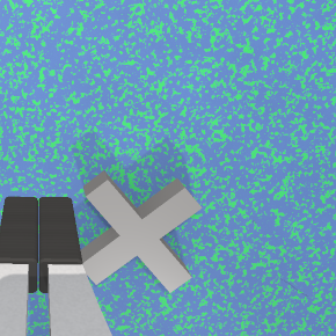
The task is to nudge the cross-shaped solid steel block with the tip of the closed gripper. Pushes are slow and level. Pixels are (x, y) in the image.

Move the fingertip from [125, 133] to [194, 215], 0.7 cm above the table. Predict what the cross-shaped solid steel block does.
It slides, and turns clockwise by about 30° (seen from above).
